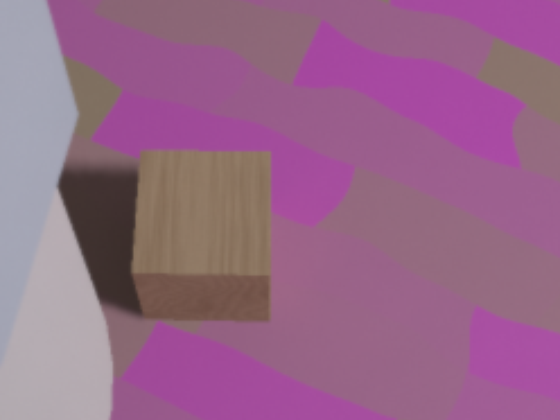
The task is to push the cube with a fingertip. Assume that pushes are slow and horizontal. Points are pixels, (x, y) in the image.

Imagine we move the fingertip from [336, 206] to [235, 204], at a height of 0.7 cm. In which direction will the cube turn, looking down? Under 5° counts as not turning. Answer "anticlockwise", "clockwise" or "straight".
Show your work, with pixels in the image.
In the image, it goes mostly left.
The center of mass is at [206, 237]. Projected to the push's height, it's at [208, 251].
The push's line passes above the center of mass.
Pushing left, above the center of mass, turns it counterclockwise.
Answer: anticlockwise
